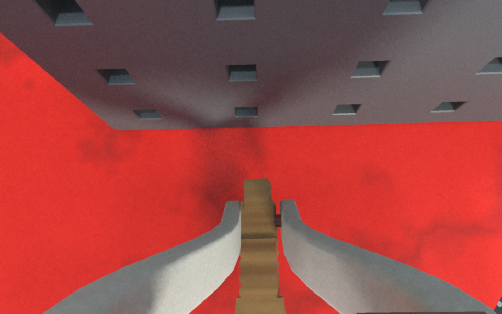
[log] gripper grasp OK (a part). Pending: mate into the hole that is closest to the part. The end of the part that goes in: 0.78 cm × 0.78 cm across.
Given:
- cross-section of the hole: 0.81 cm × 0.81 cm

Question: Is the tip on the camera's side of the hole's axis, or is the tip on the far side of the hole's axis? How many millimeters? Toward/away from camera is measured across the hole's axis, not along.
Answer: camera's side, 3.6 mm
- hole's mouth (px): (246, 112)
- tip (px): (258, 181)
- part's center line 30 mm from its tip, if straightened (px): (260, 279)
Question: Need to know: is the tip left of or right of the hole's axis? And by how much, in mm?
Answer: right, 3.7 mm
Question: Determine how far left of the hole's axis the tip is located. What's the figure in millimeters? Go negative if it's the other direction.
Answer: -3.7
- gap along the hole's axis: 26.5 mm
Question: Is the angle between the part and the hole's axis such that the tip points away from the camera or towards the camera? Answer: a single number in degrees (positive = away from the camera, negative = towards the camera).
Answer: 3
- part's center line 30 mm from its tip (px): (260, 279)
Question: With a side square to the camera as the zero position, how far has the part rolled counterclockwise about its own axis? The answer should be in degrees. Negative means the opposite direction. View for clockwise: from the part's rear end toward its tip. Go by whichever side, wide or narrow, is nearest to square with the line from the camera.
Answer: 9
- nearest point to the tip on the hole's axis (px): (246, 184)
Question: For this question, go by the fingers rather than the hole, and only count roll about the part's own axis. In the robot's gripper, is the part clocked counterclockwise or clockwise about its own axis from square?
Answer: counterclockwise
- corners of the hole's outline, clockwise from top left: (234, 107), (257, 107), (257, 116), (235, 117)
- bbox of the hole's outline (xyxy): [234, 107, 257, 117]
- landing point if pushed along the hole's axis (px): (256, 107)
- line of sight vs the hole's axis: 66°
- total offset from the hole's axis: 5.2 mm
